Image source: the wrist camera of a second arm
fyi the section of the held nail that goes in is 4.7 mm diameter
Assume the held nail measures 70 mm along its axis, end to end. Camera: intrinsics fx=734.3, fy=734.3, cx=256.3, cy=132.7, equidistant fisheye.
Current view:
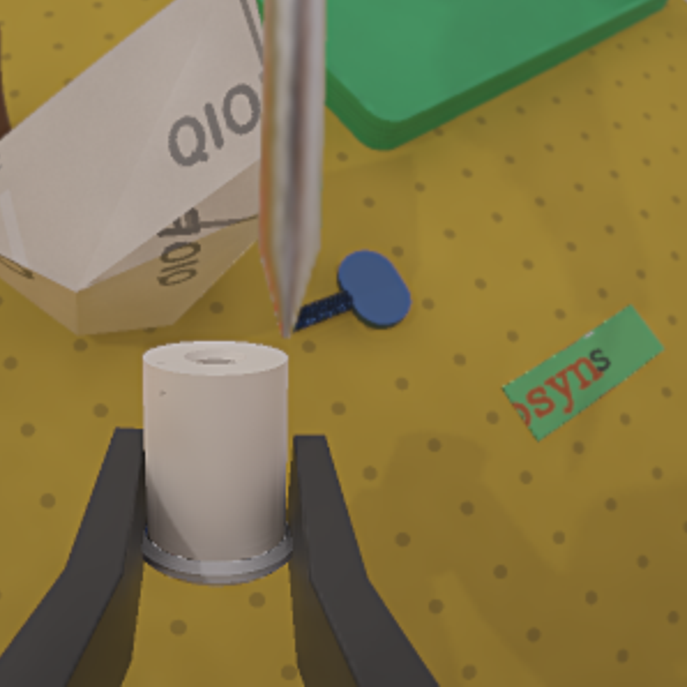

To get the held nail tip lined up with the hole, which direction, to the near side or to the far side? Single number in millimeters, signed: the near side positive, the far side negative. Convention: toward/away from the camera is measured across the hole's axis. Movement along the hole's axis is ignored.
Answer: -37.4

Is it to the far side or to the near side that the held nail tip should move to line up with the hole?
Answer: far side

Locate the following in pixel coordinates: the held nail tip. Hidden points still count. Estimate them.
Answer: x=286, y=336

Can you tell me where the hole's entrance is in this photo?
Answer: x=215, y=356

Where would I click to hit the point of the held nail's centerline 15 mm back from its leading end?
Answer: x=291, y=140

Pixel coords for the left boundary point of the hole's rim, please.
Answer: x=191, y=356

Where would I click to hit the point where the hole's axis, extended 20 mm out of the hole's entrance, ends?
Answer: x=215, y=201

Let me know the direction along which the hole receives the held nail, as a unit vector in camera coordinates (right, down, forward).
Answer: [-0.01, 1.00, -0.06]

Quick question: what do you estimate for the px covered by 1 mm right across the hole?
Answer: 7.8

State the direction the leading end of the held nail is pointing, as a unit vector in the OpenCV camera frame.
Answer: [-0.03, 1.00, -0.01]

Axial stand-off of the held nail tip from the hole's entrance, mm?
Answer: 10.8 mm

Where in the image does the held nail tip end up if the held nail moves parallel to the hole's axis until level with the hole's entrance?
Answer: x=284, y=466

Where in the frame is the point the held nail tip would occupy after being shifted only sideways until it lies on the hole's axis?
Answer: x=215, y=274
